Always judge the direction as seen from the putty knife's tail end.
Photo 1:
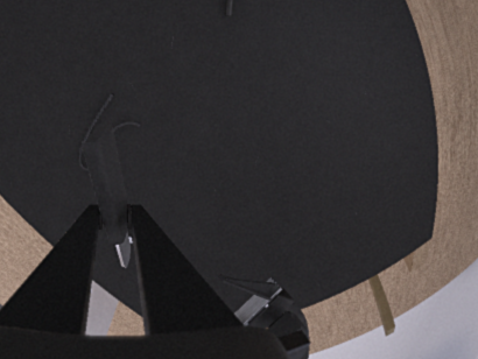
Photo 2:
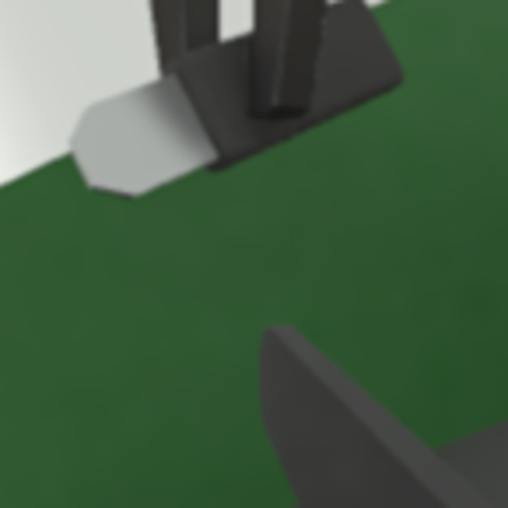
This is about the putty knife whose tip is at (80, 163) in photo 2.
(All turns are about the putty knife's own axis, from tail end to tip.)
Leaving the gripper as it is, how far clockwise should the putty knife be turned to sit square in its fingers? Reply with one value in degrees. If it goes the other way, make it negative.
-16
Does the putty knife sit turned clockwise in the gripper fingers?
Yes
